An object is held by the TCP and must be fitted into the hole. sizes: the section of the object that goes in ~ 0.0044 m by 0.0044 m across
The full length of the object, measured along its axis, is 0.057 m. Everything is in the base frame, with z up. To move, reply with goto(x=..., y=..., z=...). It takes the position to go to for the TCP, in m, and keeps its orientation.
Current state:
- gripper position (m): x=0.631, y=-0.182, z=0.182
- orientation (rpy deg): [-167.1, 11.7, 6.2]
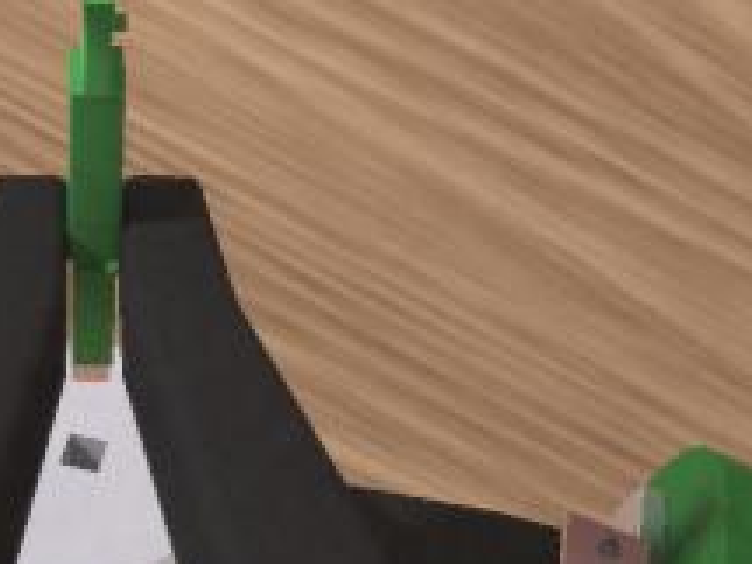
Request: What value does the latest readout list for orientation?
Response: [-167.1, 11.7, 6.2]
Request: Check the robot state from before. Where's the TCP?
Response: x=0.631, y=-0.182, z=0.182
